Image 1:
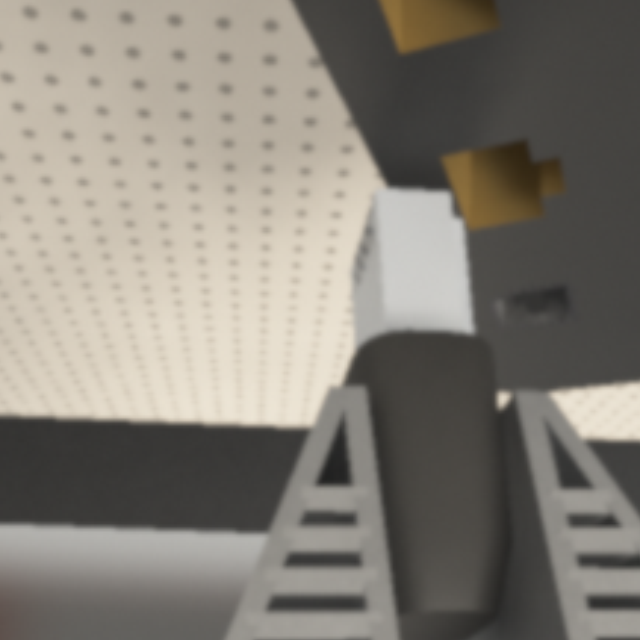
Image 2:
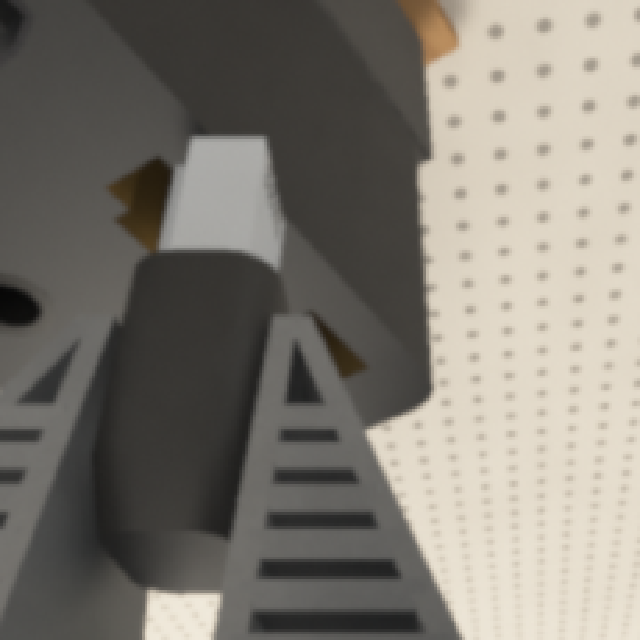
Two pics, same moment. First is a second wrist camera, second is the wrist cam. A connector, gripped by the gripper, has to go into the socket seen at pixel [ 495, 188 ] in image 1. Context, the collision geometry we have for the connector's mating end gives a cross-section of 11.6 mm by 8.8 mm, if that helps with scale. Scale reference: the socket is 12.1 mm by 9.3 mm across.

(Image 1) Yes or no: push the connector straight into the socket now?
No. Tilt the connector's tail end 5° left and 7° away from the camera, pivoting on its tip. Turn it 30° counterclockwise, as seen from its tail end. Move the connector 8.8 mm right and 2.6 mm toward the camera. Then slide it straight in.
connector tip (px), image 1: (396, 231)
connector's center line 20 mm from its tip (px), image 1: (411, 431)
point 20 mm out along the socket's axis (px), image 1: (493, 408)
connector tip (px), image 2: (240, 182)
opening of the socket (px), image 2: (174, 213)
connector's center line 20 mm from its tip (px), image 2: (213, 357)
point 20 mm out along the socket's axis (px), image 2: (143, 361)
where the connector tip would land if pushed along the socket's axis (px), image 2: (242, 169)
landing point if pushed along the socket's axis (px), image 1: (397, 210)
